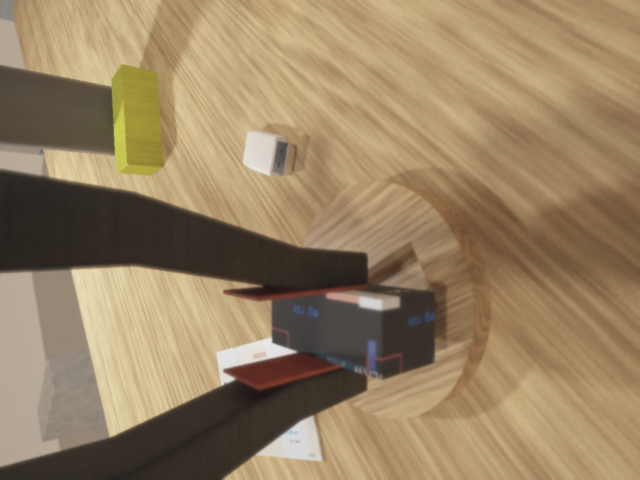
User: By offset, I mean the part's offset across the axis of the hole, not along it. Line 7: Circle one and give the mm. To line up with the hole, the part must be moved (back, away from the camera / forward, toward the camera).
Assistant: Back, away from the camera, 10.1 mm

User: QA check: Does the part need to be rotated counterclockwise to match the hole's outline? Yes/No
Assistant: Yes

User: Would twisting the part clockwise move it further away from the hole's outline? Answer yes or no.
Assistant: Yes

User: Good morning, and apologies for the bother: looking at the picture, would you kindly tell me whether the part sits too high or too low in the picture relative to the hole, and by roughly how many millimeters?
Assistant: Too low, by 2.7 mm

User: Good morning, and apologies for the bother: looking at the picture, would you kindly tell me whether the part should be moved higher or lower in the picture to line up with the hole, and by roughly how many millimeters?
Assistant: Higher, by 2.7 mm
